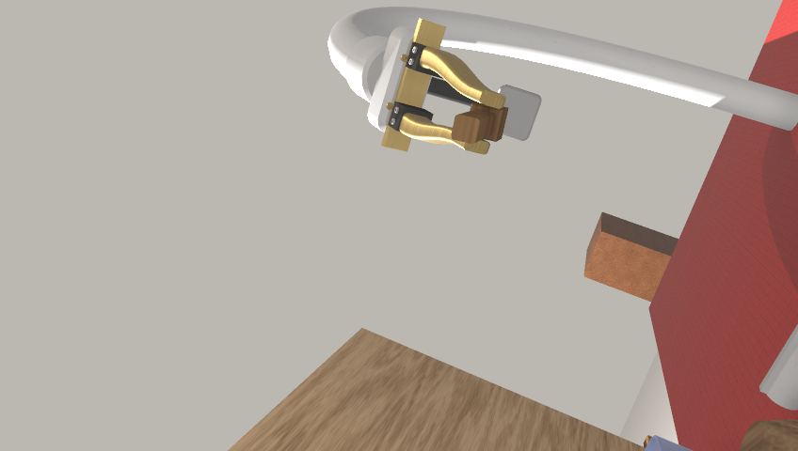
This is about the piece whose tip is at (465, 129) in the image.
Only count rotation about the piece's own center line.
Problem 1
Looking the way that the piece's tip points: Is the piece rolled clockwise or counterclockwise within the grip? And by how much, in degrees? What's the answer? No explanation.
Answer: clockwise, 6 degrees
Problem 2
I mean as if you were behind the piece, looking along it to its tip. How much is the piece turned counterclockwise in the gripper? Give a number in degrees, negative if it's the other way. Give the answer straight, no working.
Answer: -6
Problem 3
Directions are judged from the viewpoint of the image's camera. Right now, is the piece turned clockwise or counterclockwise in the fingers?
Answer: counterclockwise
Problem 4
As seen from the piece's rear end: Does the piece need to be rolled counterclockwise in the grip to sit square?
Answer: yes
